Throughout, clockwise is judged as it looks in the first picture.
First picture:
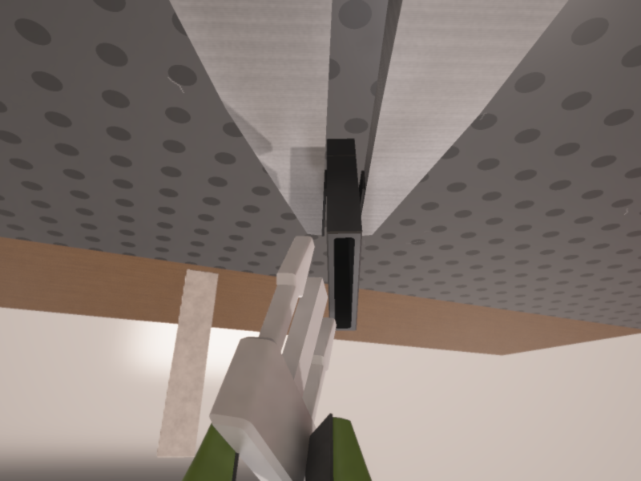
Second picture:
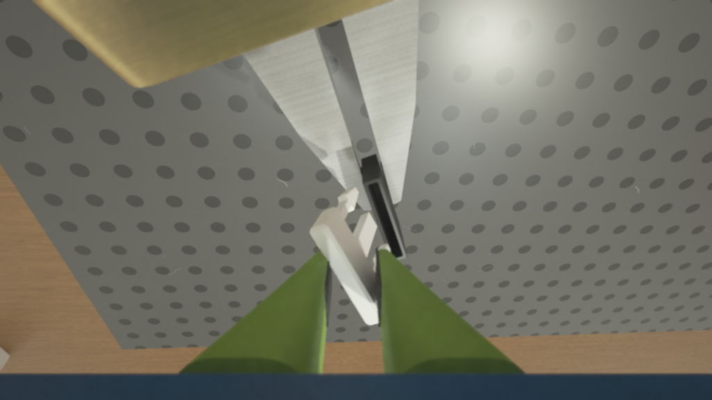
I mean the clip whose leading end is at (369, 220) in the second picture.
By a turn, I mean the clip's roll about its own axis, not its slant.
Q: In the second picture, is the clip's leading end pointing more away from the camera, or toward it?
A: Away
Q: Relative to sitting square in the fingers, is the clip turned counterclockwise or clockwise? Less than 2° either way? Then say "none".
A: Counterclockwise
